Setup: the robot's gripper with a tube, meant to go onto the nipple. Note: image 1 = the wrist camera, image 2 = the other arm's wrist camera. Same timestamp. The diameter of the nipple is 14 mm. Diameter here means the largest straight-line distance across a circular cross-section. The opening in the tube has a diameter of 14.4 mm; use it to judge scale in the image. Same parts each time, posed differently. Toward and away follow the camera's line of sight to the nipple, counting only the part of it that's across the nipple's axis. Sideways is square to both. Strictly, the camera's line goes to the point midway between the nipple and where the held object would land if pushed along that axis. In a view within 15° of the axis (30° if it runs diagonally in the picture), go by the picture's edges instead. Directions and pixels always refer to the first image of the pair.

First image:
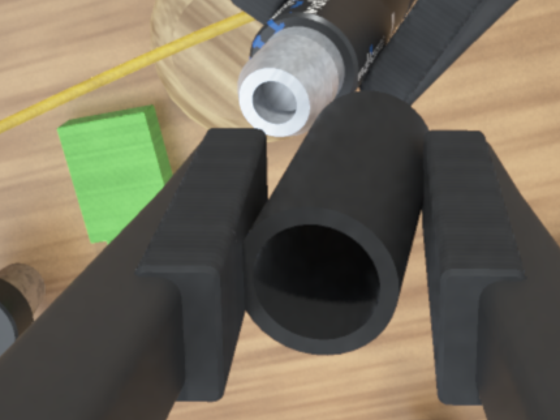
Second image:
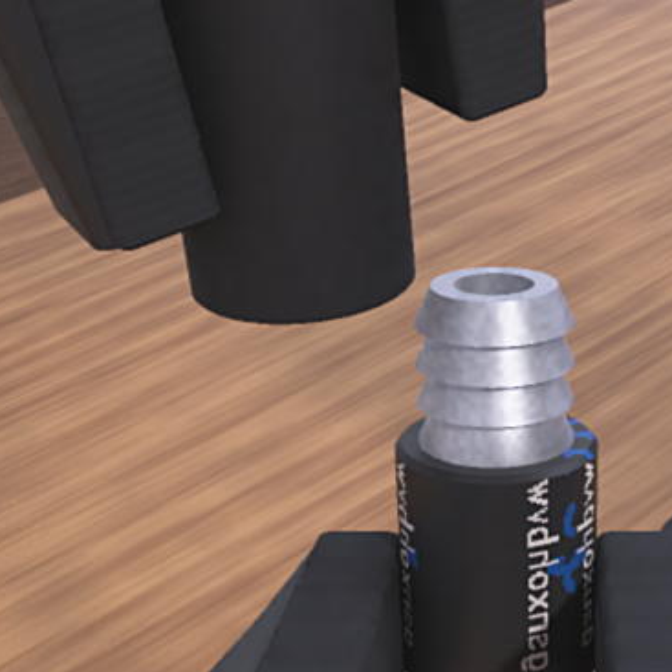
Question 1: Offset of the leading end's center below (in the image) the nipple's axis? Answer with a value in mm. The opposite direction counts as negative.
6
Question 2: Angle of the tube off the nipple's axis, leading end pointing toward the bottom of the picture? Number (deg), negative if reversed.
4

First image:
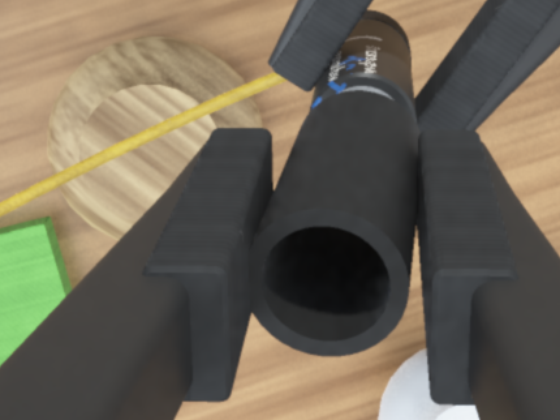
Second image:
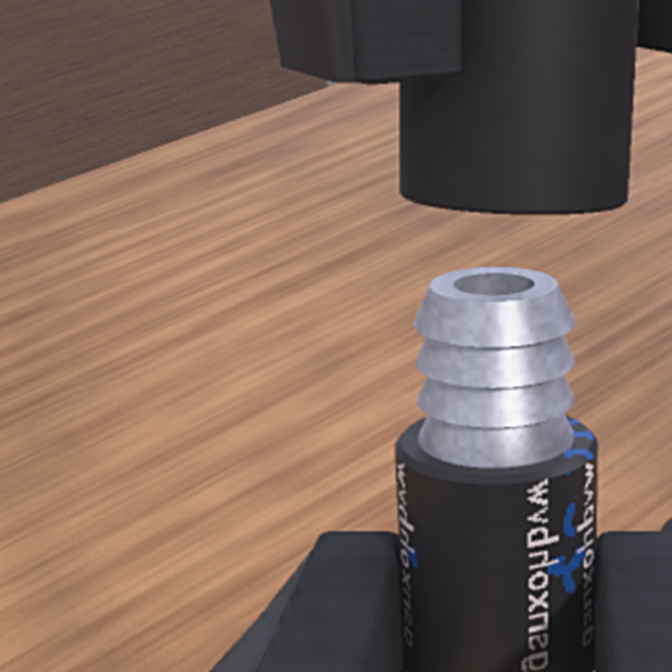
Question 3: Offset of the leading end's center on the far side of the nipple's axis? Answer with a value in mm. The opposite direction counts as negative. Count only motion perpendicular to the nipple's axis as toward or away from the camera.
-4
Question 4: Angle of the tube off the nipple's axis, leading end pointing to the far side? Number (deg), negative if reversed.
-3

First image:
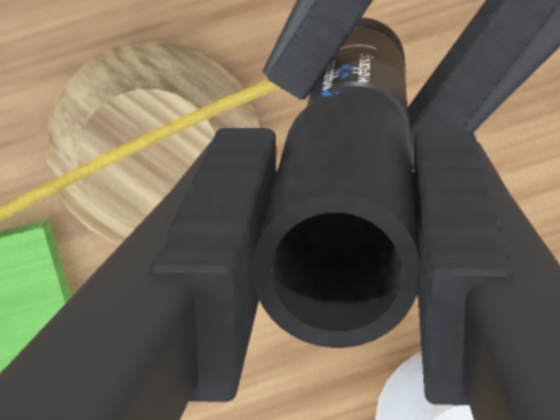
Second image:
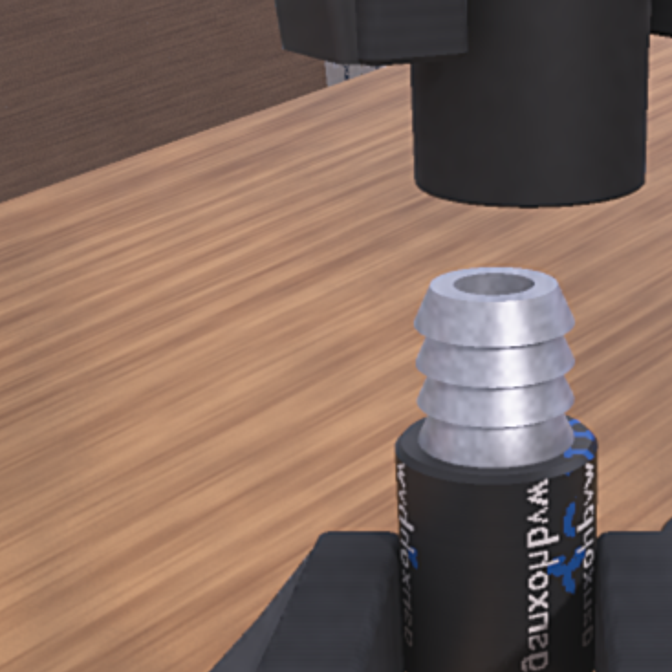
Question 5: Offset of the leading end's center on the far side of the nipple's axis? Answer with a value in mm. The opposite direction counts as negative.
-5
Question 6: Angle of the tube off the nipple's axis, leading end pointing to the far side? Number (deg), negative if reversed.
0

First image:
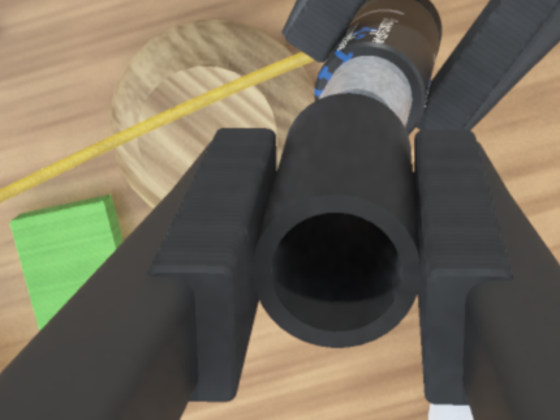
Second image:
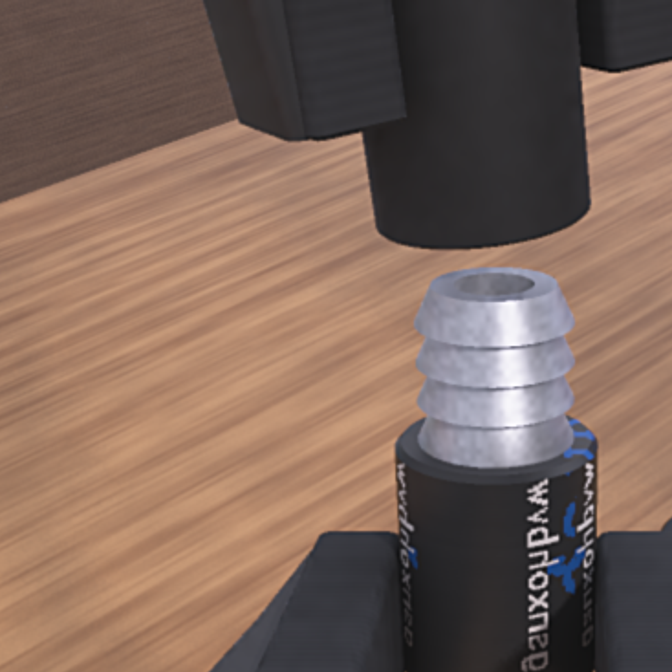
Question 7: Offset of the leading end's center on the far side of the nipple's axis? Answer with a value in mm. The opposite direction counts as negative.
3

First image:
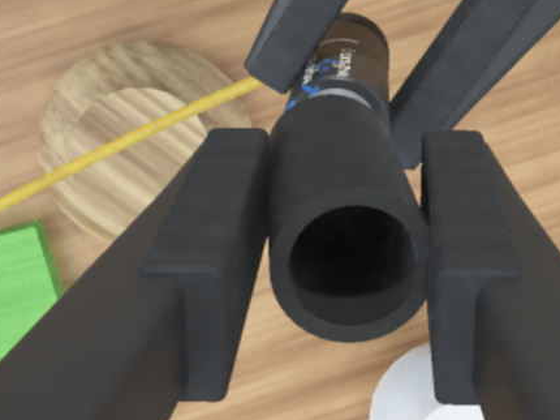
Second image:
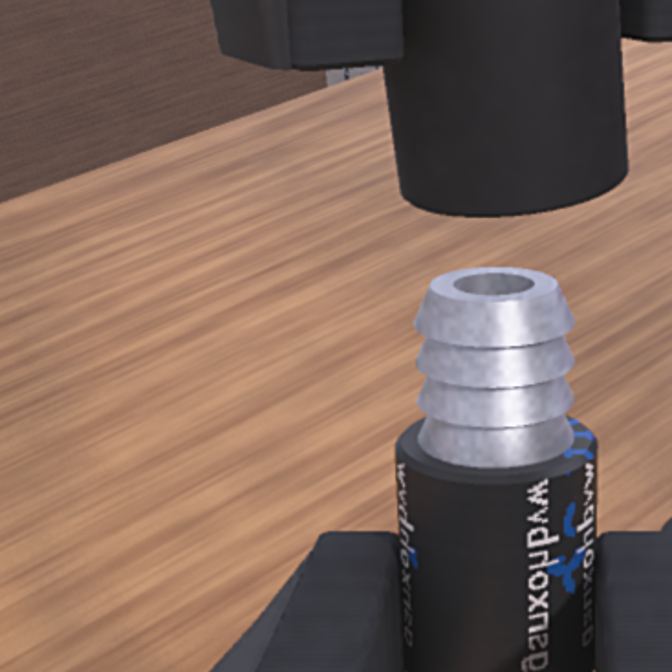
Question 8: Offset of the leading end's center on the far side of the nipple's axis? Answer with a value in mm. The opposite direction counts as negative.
-4
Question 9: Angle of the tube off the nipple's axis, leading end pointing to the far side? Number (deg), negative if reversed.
2
